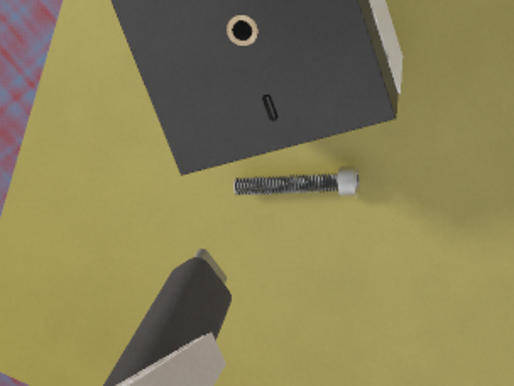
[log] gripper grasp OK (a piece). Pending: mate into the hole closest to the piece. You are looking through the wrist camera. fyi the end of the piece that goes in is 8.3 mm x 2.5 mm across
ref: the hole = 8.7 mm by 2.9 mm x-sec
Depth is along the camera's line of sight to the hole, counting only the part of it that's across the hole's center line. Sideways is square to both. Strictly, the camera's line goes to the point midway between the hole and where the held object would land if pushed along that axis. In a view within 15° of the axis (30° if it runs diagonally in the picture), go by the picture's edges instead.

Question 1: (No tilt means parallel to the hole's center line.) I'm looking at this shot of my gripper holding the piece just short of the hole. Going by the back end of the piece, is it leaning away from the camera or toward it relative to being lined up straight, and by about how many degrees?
Toward the camera, 4°
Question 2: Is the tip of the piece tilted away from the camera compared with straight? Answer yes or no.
yes
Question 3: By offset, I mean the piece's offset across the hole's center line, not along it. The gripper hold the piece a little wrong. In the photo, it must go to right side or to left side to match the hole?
Left side
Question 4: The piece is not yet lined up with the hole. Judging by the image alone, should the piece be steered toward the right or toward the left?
Toward the left
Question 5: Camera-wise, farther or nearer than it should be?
Farther
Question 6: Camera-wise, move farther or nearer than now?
Nearer
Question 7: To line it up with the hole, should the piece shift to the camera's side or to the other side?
the camera's side
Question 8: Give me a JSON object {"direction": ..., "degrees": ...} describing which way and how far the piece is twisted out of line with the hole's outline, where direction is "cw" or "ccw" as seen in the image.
{"direction": "ccw", "degrees": 17}
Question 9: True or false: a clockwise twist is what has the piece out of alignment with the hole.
False
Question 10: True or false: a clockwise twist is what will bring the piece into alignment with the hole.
True
